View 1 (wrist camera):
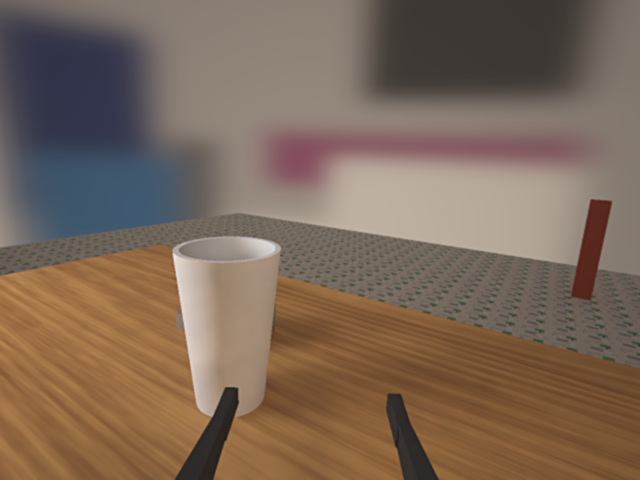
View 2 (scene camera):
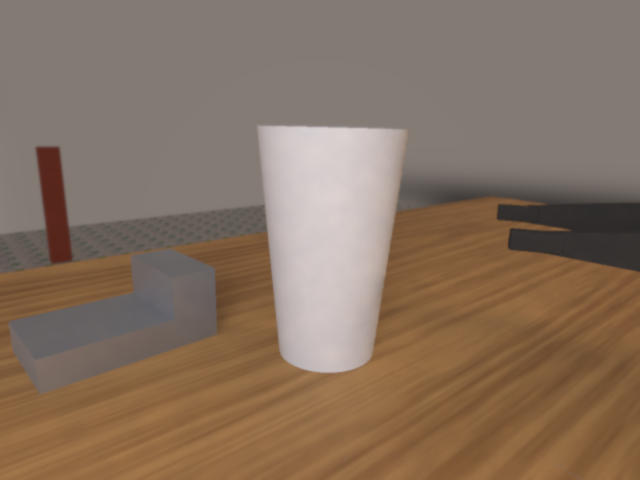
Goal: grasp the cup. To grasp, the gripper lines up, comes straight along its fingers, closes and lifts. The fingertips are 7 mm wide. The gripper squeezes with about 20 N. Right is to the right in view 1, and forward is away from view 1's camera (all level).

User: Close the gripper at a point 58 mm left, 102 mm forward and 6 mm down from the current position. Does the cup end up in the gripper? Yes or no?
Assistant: Yes
